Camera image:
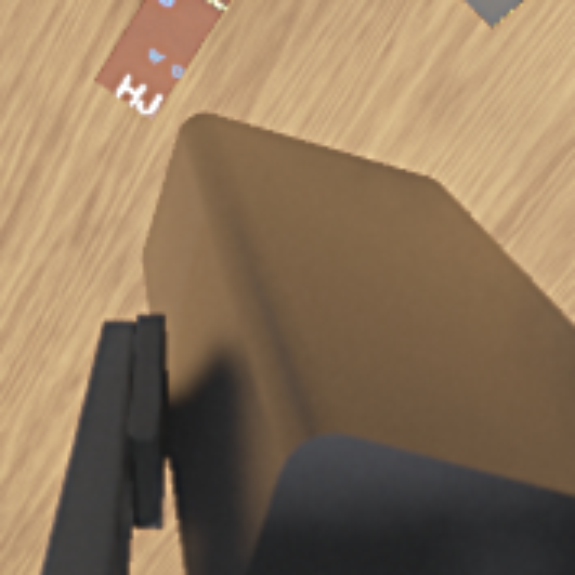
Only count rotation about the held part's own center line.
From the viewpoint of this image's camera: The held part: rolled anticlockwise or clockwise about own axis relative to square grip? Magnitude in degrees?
17 degrees clockwise

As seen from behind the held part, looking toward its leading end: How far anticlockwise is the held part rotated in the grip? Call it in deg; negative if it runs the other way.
-17
